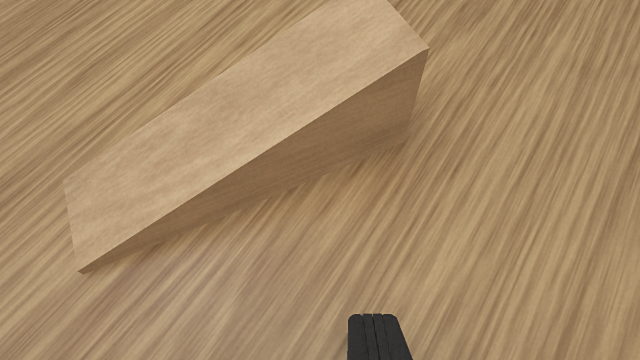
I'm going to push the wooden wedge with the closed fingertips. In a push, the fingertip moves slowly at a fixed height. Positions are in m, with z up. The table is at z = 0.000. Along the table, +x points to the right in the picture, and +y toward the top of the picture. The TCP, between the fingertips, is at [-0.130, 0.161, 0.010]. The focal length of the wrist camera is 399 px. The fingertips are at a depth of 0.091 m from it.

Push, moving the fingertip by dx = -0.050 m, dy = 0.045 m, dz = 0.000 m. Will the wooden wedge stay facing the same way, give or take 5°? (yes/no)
no
